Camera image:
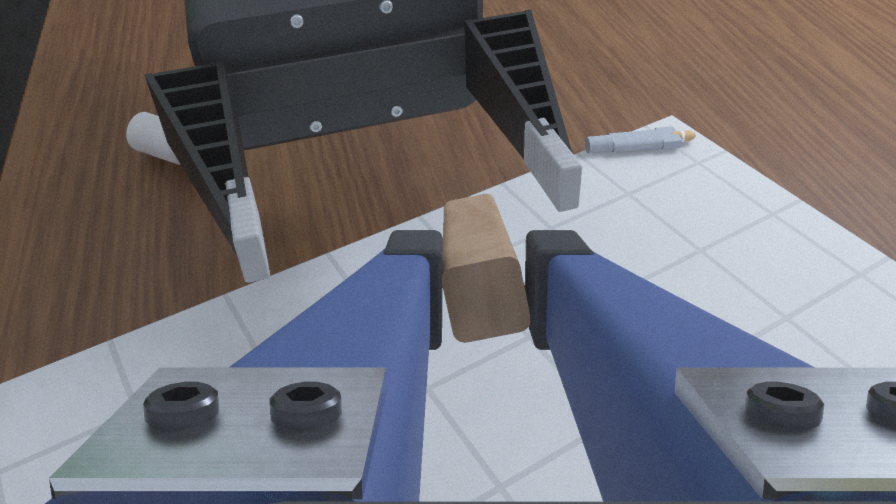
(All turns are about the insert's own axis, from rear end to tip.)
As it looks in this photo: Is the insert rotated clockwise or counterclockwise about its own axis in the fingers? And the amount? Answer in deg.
counterclockwise, 12°

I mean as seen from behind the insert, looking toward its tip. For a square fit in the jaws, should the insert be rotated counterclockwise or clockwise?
clockwise

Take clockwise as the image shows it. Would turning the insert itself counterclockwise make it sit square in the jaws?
no
